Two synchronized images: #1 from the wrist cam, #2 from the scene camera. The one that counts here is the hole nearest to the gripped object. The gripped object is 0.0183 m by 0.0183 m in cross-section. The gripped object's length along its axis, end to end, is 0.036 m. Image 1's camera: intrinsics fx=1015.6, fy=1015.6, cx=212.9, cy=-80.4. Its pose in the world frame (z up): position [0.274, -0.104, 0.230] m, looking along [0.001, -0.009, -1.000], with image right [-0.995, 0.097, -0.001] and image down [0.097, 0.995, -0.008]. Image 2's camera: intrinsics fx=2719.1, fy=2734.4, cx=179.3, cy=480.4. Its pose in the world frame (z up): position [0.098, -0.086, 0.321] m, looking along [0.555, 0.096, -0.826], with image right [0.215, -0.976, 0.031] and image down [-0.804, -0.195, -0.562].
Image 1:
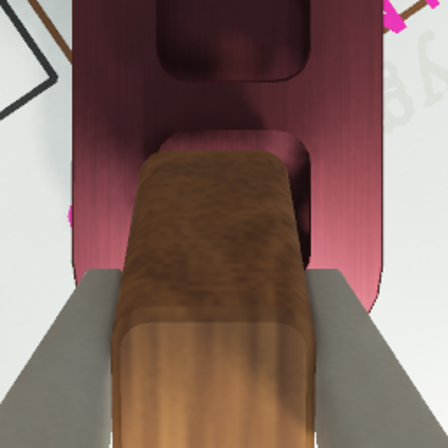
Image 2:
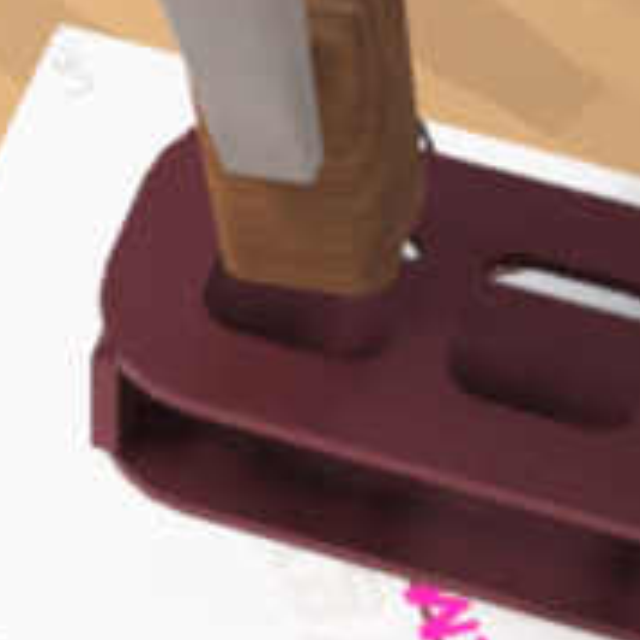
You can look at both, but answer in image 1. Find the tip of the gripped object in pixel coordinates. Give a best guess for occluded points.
(213, 216)
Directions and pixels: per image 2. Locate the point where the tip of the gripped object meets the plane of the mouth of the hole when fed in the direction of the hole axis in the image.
(322, 256)
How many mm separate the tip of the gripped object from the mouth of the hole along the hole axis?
4.7 mm
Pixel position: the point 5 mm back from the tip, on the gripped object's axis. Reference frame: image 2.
(320, 193)
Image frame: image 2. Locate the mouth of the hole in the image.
(312, 273)
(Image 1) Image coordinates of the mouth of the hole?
(233, 208)
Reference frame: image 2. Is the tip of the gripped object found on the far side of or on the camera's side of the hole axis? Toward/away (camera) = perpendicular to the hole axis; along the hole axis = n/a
far side
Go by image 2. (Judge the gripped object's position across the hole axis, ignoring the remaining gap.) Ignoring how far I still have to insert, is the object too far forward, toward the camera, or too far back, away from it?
It's too far back.
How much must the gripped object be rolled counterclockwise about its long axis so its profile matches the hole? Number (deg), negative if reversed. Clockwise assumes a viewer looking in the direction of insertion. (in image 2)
0
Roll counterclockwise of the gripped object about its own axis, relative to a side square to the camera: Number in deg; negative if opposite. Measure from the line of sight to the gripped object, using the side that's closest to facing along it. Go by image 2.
-23
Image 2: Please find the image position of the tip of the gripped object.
(325, 227)
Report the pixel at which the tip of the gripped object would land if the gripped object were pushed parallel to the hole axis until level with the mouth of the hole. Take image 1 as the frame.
(213, 206)
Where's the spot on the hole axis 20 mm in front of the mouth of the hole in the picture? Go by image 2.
(327, 145)
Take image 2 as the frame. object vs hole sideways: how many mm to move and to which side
0.8 mm, left
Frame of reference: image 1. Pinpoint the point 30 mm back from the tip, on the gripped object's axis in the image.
(213, 363)
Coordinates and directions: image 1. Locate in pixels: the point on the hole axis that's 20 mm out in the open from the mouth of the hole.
(236, 259)
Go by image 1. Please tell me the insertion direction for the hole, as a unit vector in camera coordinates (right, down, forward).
[0.00, 0.01, 1.00]
